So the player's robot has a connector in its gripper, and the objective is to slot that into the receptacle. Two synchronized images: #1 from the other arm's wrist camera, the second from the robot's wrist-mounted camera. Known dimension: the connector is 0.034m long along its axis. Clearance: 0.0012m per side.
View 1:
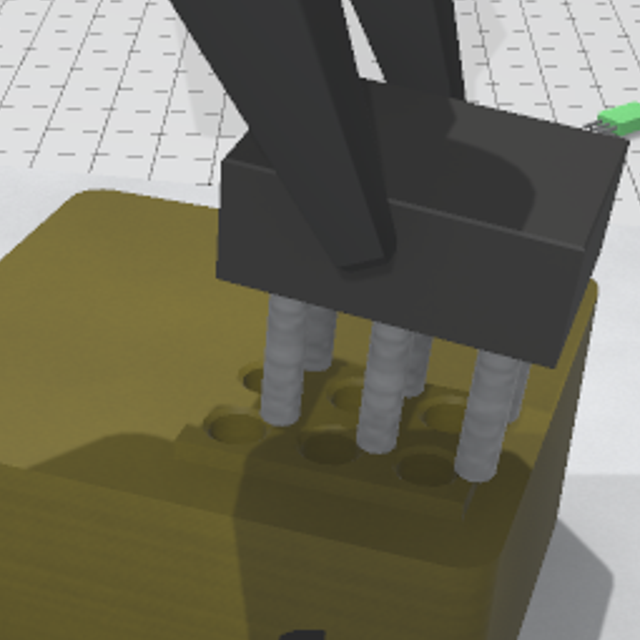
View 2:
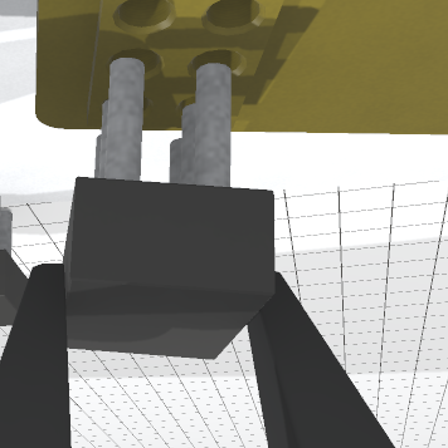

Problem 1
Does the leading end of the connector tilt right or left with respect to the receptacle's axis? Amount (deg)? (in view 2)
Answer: Right, 4 degrees
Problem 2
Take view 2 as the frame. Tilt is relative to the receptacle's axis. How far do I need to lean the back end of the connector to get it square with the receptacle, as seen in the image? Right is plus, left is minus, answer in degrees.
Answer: 4°
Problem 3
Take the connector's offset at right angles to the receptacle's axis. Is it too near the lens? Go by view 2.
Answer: No
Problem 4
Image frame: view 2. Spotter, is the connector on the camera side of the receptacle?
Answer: No
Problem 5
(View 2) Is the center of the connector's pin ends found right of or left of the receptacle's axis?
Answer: Left
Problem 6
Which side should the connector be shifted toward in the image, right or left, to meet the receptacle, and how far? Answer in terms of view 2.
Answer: Right, 2.9 mm
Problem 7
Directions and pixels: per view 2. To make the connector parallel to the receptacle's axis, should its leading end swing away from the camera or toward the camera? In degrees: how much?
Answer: Away, 4 degrees
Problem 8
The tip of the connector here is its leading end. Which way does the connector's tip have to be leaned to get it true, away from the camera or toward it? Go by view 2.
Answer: Away
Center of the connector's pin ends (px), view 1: (390, 412)
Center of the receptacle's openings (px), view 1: (345, 419)
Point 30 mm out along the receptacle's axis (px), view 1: (359, 188)
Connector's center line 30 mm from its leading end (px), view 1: (427, 183)
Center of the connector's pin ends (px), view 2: (158, 107)
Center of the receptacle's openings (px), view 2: (175, 65)
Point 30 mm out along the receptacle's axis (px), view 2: (185, 253)
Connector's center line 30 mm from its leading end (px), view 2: (152, 297)
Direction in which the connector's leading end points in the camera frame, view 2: [0.09, -0.94, 0.33]
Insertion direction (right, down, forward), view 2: [0.03, -0.91, 0.41]
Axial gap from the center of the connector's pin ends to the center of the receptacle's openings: 3.5 mm
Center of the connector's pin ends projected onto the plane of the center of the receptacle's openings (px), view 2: (157, 88)
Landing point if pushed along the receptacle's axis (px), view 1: (388, 437)
